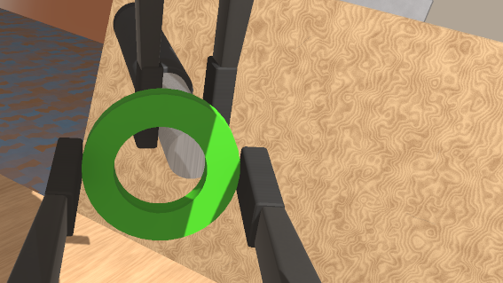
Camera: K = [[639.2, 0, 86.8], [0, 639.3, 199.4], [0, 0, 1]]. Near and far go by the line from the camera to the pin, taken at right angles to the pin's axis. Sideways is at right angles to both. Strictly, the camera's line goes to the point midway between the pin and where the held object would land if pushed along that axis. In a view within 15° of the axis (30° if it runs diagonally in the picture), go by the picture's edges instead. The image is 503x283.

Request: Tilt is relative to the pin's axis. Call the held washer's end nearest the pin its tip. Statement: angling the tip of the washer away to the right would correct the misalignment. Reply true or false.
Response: false
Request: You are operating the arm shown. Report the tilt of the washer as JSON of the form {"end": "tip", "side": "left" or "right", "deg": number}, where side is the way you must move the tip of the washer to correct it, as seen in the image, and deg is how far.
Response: {"end": "tip", "side": "left", "deg": 5}
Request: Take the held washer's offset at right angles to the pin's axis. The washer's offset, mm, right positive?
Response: -10.9 mm
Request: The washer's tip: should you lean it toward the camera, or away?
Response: toward
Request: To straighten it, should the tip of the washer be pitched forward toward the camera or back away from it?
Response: The tip should be pitched forward toward the camera.
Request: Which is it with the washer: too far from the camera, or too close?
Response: Too close to the camera, 10.9 mm.
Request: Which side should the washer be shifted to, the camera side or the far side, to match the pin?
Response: The far side, 10.9 mm.
